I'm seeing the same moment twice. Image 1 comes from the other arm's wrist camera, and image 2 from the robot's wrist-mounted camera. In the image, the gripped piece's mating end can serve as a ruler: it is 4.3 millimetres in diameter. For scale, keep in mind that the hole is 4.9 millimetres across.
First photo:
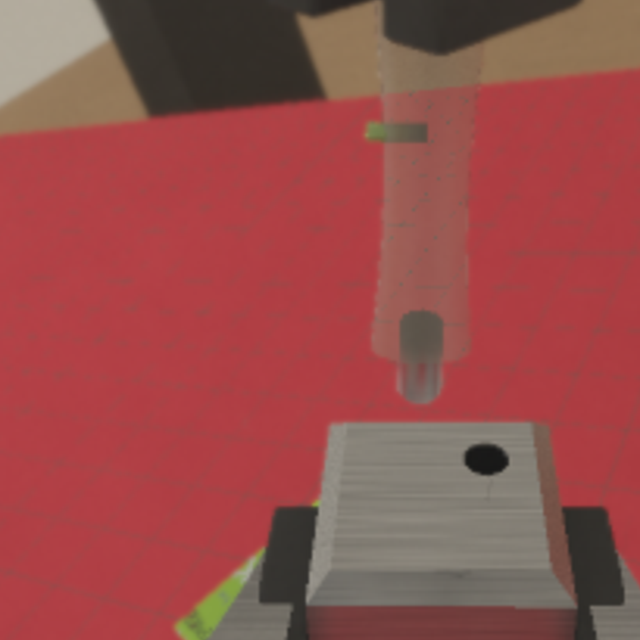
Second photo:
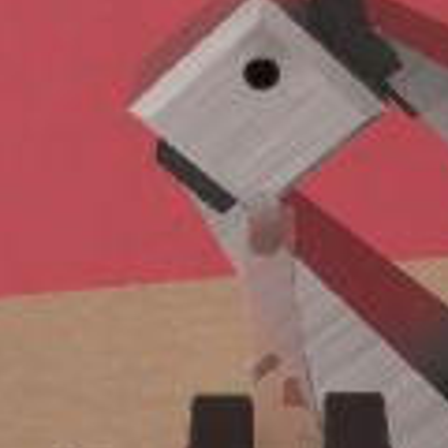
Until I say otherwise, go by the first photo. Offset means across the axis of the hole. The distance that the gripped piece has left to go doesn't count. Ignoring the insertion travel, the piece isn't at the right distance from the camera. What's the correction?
Move it farther from the camera.
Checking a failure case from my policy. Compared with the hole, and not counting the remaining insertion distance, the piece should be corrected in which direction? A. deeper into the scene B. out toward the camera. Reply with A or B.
A
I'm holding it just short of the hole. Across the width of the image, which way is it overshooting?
To the left.
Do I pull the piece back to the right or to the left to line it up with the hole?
right
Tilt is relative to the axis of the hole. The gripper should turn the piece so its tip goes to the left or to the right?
So the tip goes to the right.
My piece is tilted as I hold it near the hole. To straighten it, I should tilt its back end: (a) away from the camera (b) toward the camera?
a
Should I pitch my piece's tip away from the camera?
No.
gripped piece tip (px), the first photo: (419, 390)
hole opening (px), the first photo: (486, 458)
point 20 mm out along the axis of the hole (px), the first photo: (489, 317)
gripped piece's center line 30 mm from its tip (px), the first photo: (428, 123)
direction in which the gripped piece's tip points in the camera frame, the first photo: [-0.02, 0.85, 0.52]
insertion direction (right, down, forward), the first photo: [0.02, 0.88, 0.48]
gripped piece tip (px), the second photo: (261, 203)
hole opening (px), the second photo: (261, 74)
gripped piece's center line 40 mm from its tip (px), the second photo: (283, 433)
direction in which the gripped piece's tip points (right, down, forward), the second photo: [-0.06, -0.46, 0.89]
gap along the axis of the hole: 16.4 mm
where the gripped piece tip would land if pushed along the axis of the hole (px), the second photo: (262, 137)
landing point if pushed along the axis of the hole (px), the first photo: (422, 507)
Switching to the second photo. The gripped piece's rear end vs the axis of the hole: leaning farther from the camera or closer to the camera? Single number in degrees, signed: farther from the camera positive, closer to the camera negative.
0
